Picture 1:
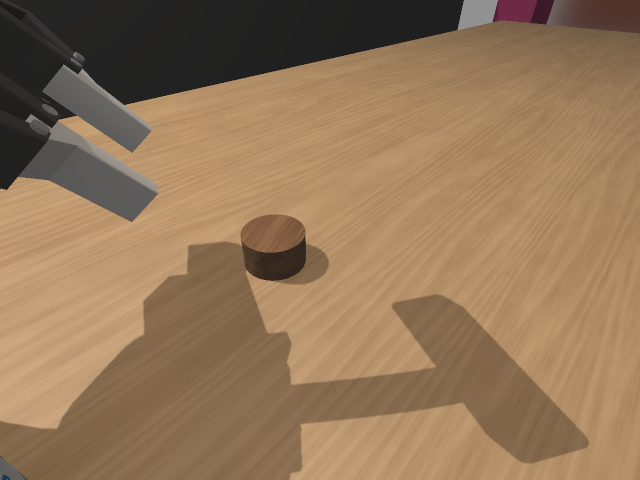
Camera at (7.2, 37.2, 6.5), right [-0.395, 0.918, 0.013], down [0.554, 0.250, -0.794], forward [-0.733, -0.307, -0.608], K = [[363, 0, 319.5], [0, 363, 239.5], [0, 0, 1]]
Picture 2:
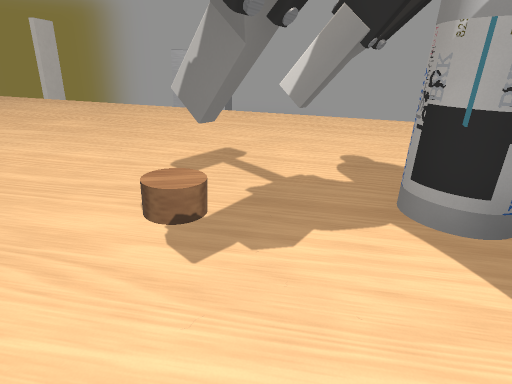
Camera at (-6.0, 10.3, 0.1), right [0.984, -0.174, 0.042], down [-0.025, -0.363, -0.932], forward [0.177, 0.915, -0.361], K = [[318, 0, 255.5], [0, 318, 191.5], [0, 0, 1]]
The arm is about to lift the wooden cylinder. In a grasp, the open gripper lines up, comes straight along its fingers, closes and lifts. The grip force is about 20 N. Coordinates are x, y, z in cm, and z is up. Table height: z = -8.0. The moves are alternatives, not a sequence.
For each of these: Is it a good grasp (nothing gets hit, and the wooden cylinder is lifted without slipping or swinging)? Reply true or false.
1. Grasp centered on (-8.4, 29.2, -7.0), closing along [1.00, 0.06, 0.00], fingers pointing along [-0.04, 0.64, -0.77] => true
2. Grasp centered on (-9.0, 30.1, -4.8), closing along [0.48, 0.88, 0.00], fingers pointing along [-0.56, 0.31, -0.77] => false
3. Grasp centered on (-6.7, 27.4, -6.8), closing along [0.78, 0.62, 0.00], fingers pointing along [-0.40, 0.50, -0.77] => true
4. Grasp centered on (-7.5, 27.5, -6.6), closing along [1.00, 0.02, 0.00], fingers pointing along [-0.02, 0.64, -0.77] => true
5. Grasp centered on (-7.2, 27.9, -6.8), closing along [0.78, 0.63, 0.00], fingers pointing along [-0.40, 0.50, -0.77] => true
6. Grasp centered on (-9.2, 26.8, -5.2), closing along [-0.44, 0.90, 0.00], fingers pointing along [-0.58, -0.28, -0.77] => false
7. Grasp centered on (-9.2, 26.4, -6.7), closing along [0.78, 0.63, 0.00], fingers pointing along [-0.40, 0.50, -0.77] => false
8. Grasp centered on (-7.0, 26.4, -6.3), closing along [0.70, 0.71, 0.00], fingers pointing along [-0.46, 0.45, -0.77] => false
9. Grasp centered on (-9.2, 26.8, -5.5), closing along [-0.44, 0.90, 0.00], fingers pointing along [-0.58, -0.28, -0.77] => false
